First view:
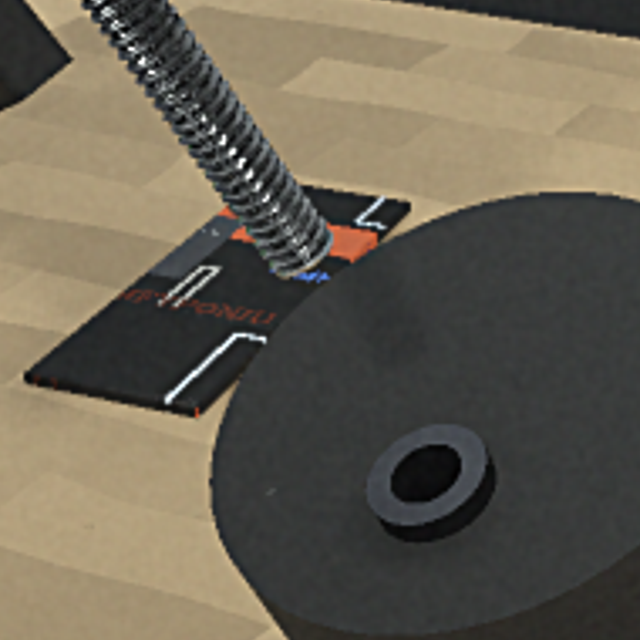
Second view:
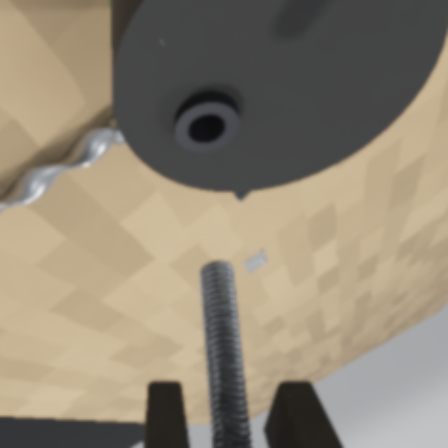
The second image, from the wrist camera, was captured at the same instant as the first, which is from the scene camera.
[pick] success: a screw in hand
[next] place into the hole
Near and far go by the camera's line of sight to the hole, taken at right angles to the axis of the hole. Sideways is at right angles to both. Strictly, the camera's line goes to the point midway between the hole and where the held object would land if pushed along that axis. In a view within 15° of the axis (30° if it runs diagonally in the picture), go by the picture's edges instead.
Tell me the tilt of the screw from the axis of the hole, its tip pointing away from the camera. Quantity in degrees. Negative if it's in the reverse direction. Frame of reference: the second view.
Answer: 11.3
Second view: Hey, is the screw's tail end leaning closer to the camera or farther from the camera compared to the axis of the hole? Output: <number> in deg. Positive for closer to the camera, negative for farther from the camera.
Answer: 11.3
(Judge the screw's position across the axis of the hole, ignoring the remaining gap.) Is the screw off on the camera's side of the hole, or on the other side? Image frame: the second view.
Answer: the other side
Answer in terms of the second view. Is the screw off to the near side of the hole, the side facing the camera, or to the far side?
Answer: far
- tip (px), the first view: [305, 255]
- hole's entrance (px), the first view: [425, 473]
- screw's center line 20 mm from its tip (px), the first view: [206, 115]
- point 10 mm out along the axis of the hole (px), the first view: [394, 421]
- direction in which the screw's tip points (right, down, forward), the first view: [0.49, 0.69, 0.53]
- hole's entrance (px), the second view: [206, 129]
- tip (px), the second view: [216, 270]
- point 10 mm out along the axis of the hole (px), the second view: [208, 162]
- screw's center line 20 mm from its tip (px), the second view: [222, 342]
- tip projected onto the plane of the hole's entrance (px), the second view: [207, 132]
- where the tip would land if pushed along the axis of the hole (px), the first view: [434, 475]
